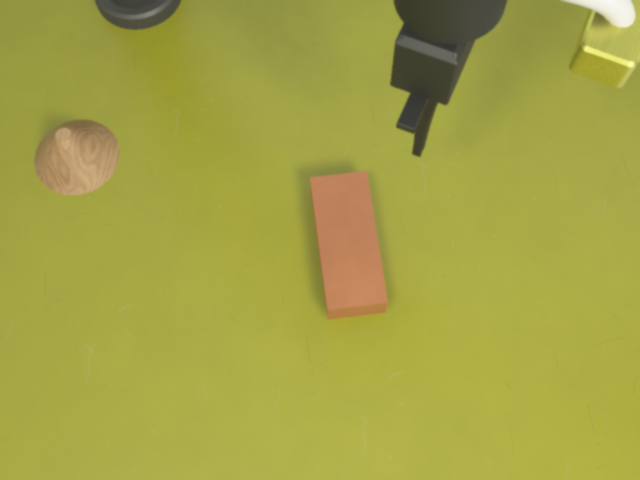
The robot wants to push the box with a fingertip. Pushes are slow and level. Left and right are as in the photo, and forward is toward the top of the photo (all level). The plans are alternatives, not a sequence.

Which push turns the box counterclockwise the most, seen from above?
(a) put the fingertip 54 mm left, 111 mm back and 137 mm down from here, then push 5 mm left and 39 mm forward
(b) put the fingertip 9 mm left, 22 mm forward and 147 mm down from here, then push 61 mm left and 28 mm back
(b)
